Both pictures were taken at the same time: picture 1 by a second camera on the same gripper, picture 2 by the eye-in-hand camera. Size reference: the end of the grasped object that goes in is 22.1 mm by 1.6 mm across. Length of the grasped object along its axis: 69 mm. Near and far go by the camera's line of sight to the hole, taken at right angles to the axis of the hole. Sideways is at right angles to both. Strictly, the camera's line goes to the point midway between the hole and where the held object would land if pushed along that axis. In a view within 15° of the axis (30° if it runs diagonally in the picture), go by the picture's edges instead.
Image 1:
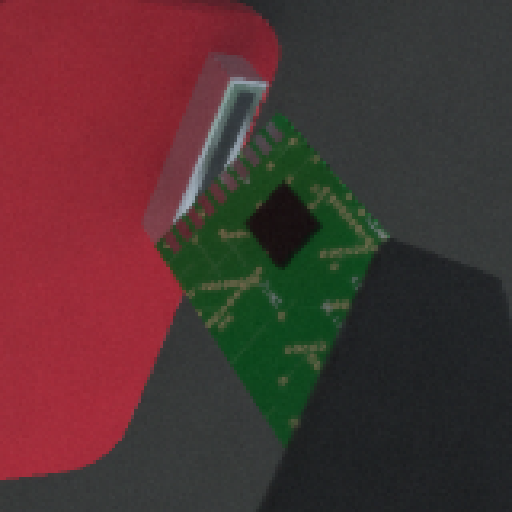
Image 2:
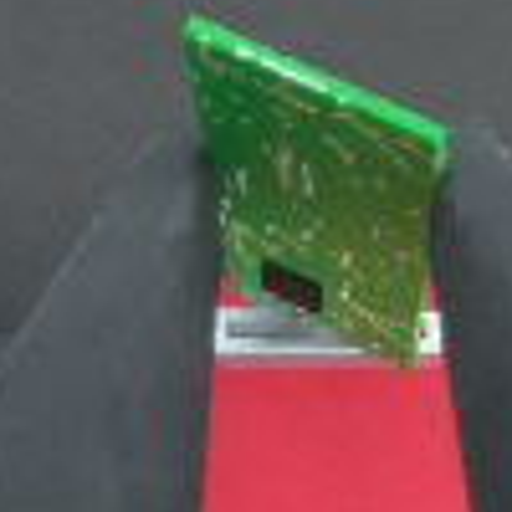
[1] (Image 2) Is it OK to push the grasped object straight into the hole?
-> No. Twist the grasped object 25° counterclockwise, as seen from its tail end. Then push it straight in.
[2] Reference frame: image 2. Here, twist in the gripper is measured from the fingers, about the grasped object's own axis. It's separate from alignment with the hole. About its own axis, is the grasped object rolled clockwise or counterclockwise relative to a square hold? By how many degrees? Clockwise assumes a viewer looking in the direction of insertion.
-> Clockwise, 29°
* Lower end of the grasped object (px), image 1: [219, 180]
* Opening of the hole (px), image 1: [214, 172]
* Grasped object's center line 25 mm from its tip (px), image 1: [315, 307]
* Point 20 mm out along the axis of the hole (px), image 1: [288, 269]
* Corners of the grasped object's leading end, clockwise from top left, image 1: [277, 110], [284, 116], [162, 249], [153, 244]
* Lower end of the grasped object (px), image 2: [325, 326]
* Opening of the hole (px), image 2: [326, 329]
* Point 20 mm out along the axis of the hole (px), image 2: [323, 275]
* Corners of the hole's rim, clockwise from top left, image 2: [225, 318], [426, 320], [426, 340], [224, 338]
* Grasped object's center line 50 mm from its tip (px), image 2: [317, 166]
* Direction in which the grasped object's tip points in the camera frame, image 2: [-0.06, 0.37, 0.93]
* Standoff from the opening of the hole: 1.9 mm
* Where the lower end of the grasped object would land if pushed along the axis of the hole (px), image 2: [325, 331]
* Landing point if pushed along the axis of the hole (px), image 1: [213, 171]
